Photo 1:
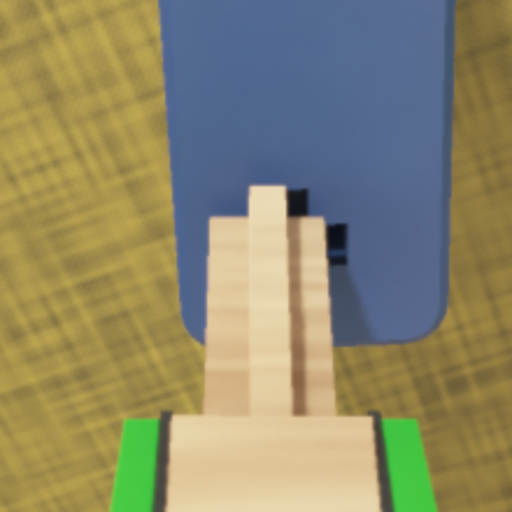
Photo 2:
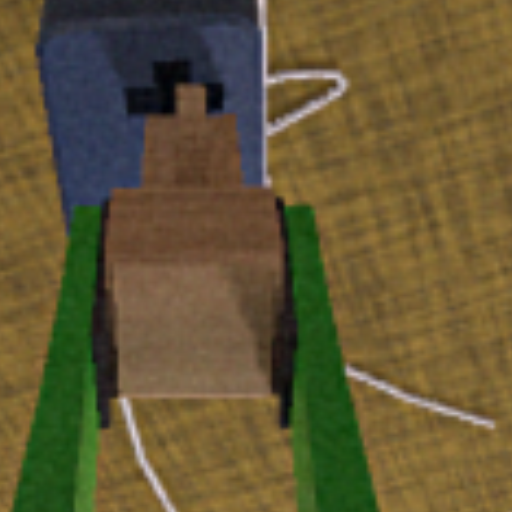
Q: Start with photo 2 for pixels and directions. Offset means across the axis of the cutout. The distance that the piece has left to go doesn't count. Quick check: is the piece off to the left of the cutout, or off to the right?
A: It's off to the right.

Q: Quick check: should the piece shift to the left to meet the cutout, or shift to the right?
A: It should shift to the left.

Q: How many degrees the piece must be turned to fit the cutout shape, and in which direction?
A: 2.6° counterclockwise

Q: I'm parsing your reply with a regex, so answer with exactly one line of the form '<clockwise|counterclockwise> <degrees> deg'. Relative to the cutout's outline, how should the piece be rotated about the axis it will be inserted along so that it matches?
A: counterclockwise 2.6 deg

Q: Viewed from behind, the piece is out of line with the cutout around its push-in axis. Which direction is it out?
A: Clockwise

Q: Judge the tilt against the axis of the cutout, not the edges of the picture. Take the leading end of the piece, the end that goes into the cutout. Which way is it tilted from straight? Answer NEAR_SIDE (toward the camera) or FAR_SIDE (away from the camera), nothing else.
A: FAR_SIDE

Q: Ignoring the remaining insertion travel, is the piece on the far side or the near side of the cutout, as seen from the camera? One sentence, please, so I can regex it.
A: It is on the far side.

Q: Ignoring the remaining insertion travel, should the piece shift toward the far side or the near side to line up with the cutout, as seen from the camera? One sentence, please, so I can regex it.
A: It should shift toward the near side.
